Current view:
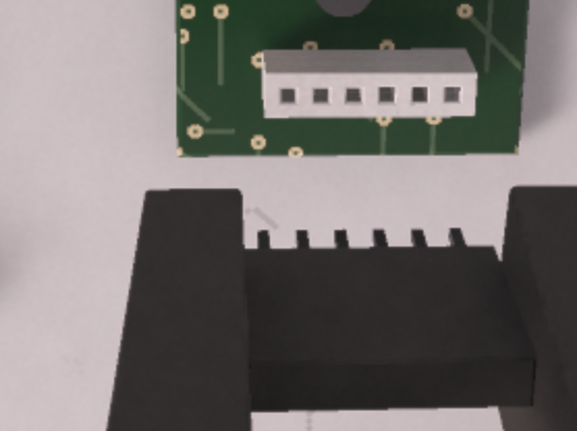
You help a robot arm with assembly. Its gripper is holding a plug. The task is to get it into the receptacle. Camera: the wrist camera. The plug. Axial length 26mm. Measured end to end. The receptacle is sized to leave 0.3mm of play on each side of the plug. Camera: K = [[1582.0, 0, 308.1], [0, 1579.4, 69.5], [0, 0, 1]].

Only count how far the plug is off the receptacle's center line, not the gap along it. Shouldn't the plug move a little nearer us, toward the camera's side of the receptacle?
Yes
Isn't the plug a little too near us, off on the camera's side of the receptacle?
No
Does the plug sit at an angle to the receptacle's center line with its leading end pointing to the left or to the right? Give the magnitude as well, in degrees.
0°
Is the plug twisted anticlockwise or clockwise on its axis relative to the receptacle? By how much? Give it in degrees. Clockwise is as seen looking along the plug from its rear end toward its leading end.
0°
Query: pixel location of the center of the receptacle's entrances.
(371, 95)
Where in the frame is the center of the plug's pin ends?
(359, 234)
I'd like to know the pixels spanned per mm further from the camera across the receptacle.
8.7
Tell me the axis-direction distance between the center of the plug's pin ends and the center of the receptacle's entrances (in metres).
0.0266 m
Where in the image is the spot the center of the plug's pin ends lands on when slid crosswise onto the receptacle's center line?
(401, 202)
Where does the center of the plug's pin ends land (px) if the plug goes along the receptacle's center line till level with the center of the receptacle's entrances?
(335, 123)
